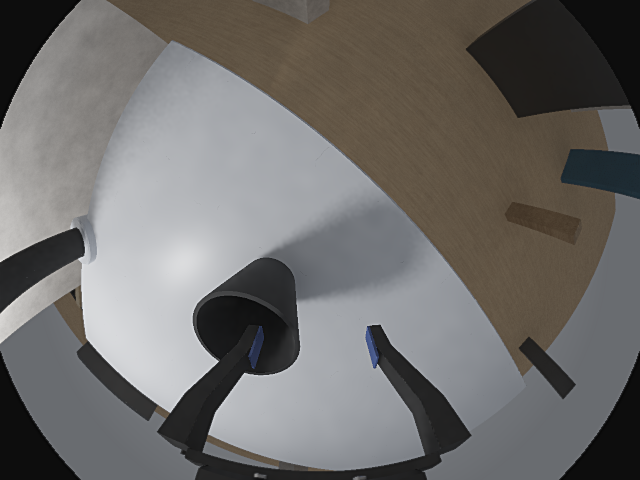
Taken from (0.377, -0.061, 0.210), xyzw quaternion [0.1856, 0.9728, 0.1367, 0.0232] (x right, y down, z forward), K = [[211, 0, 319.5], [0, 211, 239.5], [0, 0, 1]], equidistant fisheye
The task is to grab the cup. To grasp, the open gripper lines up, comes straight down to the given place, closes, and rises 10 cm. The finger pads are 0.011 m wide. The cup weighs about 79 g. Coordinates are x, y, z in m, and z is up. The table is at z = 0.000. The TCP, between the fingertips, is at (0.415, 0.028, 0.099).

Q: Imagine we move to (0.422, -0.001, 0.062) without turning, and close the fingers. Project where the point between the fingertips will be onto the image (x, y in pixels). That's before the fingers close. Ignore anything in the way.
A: (293, 277)

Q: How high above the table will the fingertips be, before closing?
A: 0.062 m

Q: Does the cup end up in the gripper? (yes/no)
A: no
